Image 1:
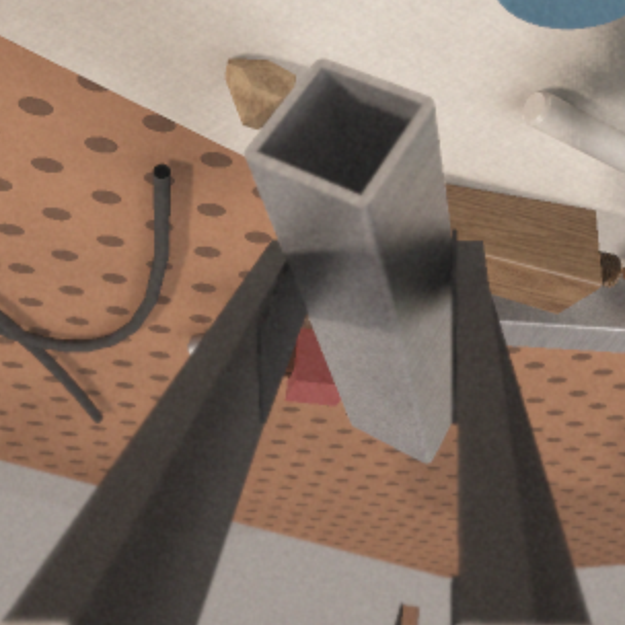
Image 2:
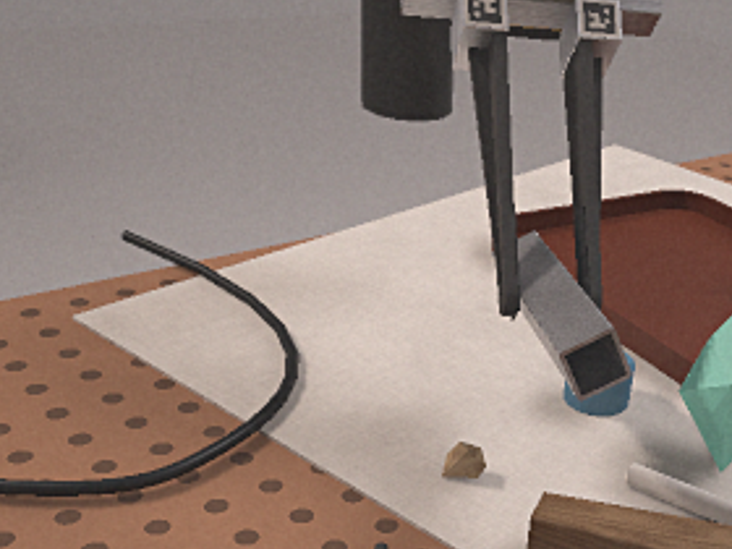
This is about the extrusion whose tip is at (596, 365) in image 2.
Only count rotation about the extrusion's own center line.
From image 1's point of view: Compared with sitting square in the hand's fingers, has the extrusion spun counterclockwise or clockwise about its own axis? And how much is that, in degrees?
Clockwise, 27.4°
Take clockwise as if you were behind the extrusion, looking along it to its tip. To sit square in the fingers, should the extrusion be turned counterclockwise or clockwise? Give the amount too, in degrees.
Counterclockwise, 27.4°
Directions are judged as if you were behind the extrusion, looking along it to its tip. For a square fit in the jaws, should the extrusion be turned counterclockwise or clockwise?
Counterclockwise
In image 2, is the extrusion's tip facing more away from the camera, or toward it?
Toward
